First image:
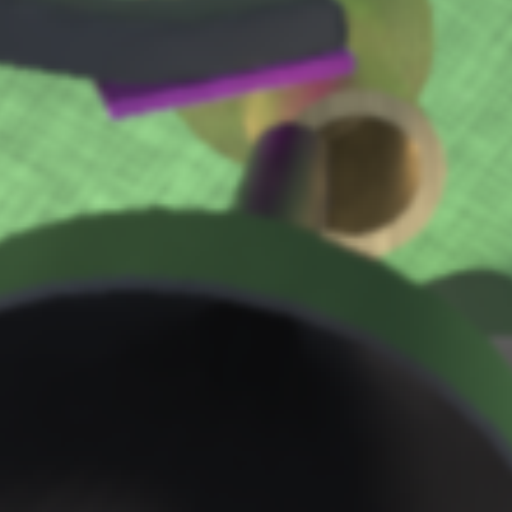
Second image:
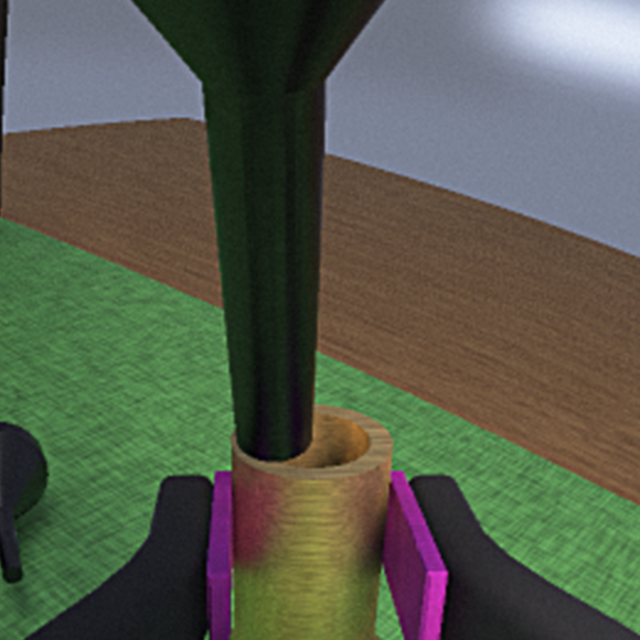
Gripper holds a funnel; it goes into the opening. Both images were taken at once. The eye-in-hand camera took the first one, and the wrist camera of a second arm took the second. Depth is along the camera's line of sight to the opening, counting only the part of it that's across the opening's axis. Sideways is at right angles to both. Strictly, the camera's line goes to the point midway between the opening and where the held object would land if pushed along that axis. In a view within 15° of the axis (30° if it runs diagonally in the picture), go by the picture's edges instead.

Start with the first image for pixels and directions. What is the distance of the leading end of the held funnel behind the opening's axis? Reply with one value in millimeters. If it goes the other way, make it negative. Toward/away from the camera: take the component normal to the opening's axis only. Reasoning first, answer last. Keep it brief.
The first image: tip at (290, 159), opening at (356, 176)
The second image: tip at (274, 436), opening at (311, 439)
Let g be the gap along the axis, d the offset away from the first image's camera, and s the offset to the right in the first image
s ≈ -6.2 mm
In the first image it looks -4.6 mm out along the axis: 0.42 g + 0.91 d + 0.04 s = -4.6
In the second image it looks 0.1 mm out along the axis: 0.89 g + 0.15 d + 0.44 s = 0.1
Solving: g = 4.3 mm, d = -6.8 mm
Answer: -6.8

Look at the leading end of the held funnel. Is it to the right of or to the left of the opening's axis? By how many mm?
left, 6.2 mm

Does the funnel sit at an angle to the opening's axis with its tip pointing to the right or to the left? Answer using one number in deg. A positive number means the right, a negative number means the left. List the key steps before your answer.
Tip at (290, 159)
50 mm back along its center line: (236, 381)
If it were straight, that would be at (368, 384)
The difference has a component of 121.9 px to the left
At about 11.94 px/mm, that's 121.9 / 11.94 = 10.2 mm
Its back end leans asin(10.2 / 50) = 12° that way, so its tip points to the right
Answer: 12
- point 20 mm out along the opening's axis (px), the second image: (315, 292)
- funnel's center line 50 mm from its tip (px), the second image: (261, 10)
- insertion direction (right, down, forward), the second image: [0.01, 0.86, 0.51]
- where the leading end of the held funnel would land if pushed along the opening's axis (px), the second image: (273, 468)
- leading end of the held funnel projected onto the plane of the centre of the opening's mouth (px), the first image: (285, 145)

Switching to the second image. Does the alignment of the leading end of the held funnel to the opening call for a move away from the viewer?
yes

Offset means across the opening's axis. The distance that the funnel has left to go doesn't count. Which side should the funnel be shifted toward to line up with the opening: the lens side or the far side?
the far side
